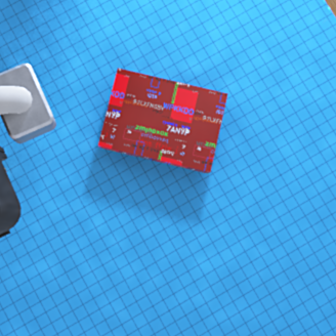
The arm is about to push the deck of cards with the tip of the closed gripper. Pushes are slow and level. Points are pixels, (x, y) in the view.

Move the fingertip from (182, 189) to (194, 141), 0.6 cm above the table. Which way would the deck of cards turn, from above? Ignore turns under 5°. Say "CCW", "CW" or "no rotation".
CCW

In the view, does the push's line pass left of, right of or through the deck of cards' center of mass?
Right of it

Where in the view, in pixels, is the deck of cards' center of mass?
(163, 121)
